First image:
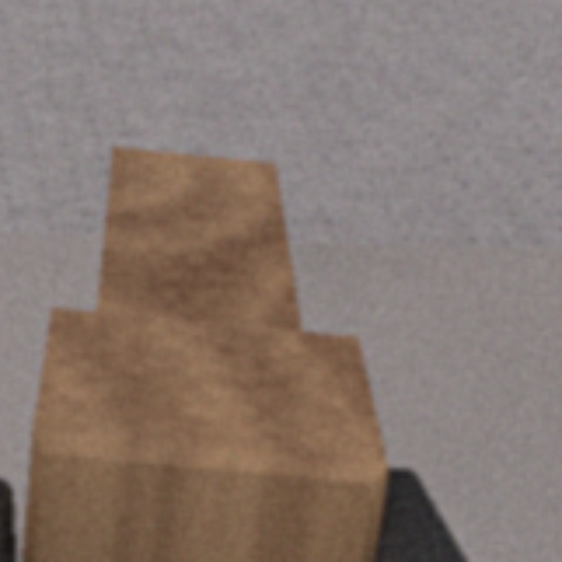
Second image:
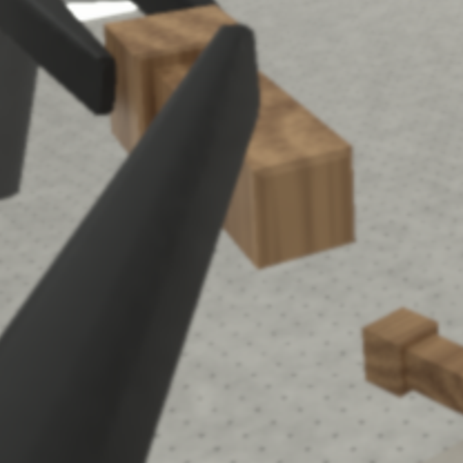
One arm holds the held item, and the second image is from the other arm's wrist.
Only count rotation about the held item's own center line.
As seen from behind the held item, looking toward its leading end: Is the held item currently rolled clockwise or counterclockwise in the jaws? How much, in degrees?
7° clockwise
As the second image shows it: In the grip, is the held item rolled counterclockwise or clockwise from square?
Counterclockwise
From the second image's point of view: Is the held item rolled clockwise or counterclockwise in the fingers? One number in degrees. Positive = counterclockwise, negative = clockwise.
+7
